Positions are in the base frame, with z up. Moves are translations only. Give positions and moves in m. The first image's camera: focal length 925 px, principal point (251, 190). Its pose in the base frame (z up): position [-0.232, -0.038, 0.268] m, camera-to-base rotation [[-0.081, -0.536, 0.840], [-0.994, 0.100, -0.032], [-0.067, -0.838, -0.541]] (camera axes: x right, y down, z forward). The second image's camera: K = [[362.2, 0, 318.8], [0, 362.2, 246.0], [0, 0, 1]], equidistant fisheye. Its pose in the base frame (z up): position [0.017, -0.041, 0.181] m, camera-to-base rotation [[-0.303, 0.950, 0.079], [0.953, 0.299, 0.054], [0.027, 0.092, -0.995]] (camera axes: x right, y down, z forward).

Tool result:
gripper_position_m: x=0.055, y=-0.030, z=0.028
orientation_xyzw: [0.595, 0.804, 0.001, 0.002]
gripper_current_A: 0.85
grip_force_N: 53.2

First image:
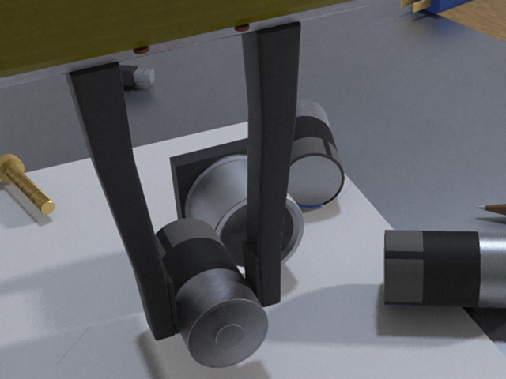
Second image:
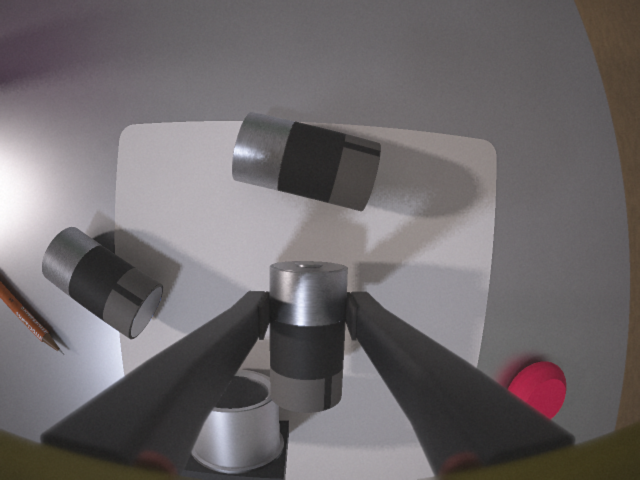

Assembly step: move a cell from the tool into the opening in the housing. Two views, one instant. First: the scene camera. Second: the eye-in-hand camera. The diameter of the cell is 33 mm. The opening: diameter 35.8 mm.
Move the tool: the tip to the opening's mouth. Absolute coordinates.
x=0.066, y=-0.064, z=0.023
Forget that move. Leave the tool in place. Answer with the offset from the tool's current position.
x=0.000, y=0.000, z=0.000
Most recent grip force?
53.2 N
